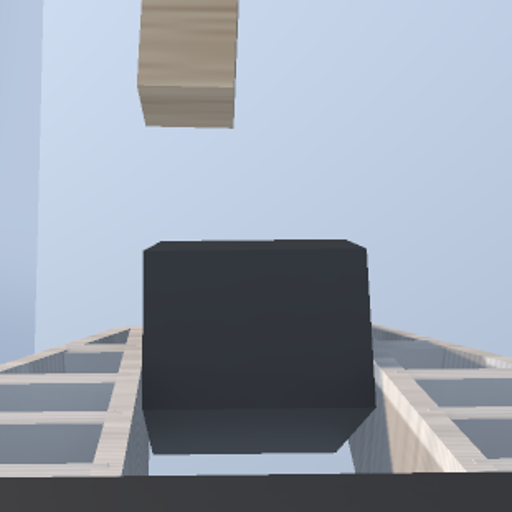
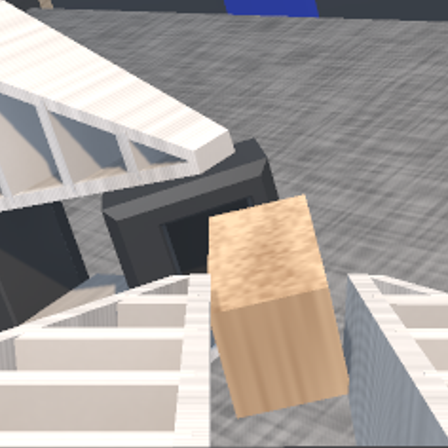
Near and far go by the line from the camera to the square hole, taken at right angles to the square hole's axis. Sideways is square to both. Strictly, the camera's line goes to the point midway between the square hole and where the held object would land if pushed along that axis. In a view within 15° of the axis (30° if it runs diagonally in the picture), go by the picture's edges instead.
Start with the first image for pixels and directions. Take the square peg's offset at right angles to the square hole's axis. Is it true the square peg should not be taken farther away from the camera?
Yes

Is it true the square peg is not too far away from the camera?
No

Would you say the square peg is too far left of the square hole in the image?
Yes

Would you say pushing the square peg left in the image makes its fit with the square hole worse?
Yes

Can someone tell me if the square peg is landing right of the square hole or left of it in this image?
It's landing left of it.

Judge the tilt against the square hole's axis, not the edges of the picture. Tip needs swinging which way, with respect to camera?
Toward the camera.

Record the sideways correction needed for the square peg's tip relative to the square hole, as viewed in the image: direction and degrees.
Right, 4°

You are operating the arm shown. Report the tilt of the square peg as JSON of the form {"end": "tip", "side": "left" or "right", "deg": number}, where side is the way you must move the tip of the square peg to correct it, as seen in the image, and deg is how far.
{"end": "tip", "side": "right", "deg": 4}

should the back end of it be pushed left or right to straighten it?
left
